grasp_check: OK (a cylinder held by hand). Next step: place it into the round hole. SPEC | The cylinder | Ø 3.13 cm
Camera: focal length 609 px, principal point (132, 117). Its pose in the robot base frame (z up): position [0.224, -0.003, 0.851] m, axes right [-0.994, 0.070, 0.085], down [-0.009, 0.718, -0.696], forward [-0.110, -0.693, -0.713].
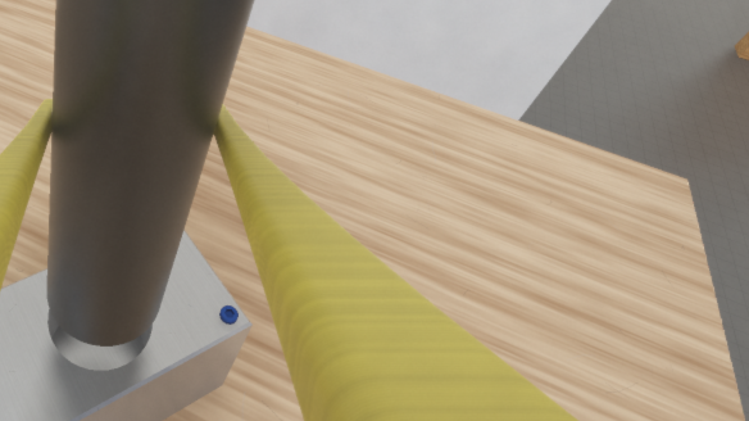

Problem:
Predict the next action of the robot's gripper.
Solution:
Move the cylinder 3.3 mm further from the camera. Then slide it straight in.
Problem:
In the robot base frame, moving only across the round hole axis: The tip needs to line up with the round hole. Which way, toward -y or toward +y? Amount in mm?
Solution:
-y, 3.3 mm
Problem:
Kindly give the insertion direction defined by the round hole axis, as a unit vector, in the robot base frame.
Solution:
[0.00, 0.00, -1.00]
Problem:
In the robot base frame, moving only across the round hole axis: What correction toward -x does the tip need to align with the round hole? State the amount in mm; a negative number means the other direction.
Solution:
0.2
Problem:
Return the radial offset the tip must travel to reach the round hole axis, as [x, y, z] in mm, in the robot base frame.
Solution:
[-0.2, -3.3, 0.0]
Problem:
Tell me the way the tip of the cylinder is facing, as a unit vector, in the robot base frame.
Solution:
[0.03, 0.00, -1.00]
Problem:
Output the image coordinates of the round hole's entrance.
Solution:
(100, 317)
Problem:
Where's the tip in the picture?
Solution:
(104, 293)
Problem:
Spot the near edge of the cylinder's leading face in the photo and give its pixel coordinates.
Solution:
(99, 341)
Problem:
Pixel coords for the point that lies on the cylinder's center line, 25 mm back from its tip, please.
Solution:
(112, 243)
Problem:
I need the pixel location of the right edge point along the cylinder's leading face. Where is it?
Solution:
(153, 299)
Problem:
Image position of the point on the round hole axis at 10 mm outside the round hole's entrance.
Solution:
(102, 301)
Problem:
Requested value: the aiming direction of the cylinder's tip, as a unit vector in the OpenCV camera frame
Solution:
[-0.11, 0.70, 0.71]
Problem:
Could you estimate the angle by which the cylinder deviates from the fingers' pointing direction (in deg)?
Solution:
65 deg
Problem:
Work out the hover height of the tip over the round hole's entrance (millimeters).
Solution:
20.7 mm
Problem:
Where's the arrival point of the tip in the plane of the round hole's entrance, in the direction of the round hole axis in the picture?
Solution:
(100, 328)
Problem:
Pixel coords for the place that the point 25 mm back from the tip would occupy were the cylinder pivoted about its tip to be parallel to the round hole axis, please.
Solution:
(109, 243)
